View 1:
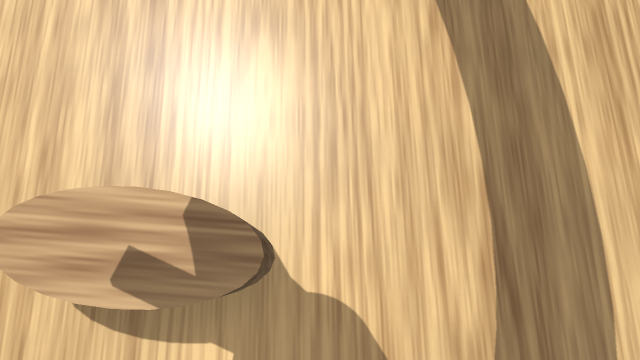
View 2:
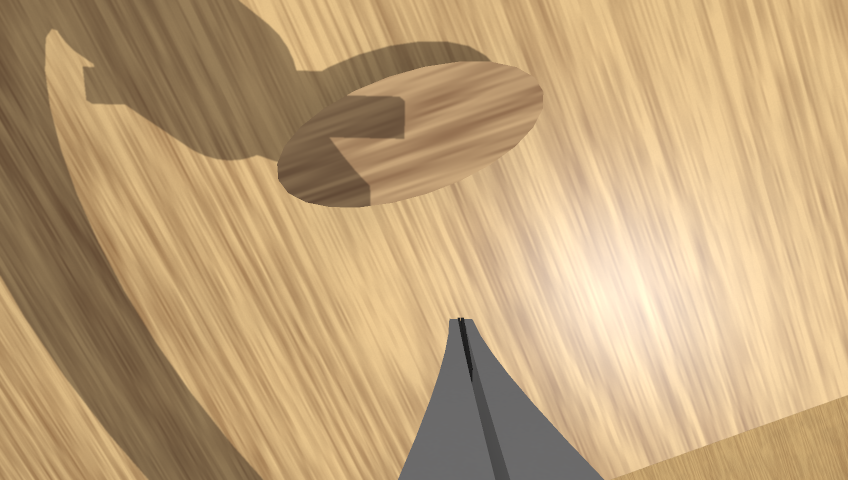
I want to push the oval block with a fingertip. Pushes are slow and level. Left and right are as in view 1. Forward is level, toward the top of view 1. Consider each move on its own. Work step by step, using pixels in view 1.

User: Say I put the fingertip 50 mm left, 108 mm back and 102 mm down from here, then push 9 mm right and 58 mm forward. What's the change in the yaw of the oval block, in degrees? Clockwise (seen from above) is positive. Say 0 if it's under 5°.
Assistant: Center of mass: (145, 247)
Path: (32, 344) to (70, 219)
Looking along the push, its line passes 37 mm left of the center of mass.
Pushing on the left turns it clockwise.
Answer: 33

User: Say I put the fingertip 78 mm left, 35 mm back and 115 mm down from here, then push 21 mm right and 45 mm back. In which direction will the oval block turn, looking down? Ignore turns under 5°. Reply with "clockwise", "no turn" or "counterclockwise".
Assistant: Center of mass: (145, 247)
Path: (22, 193) to (47, 279)
Looking along the push, its line passes 53 mm right of the center of mass.
Pushing on the right turns it counterclockwise.
Answer: counterclockwise

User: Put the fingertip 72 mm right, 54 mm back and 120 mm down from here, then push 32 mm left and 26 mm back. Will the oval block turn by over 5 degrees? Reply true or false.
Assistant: Center of mass: (145, 247)
Path: (300, 230) to (238, 280)
Looking along the push, its line passes 42 mm left of the center of mass.
Pushing on the left turns it clockwise.
Answer: true

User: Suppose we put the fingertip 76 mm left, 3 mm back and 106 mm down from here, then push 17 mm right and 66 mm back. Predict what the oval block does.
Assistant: Center of mass: (145, 247)
Path: (24, 130) to (34, 256)
Looking along the push, its line passes 53 mm right of the center of mass.
Pushing on the right turns it counterclockwise.
Answer: It slides, and turns counterclockwise by about 20° (seen from above).

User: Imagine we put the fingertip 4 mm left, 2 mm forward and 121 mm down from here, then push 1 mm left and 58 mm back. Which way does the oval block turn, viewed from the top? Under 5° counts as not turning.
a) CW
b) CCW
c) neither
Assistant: Center of mass: (145, 247)
Path: (170, 132) to (158, 232)
The line of the push goes through the center of mass.
That leaves almost no lever to turn it.
Answer: c

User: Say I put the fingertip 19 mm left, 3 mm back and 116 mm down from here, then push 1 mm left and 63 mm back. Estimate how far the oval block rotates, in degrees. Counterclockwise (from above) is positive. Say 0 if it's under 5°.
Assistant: Center of mass: (145, 247)
Path: (139, 137) to (123, 251)
Looking along the push, its line passes 15 mm right of the center of mass.
Pushing on the right turns it counterclockwise.
Answer: 31

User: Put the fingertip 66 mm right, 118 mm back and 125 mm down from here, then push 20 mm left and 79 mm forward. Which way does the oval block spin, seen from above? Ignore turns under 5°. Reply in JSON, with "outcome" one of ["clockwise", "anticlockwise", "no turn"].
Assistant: Center of mass: (145, 247)
Path: (288, 354) to (256, 203)
Looking along the push, its line passes 57 mm right of the center of mass.
Pushing on the right turns it counterclockwise.
Answer: {"outcome": "anticlockwise"}
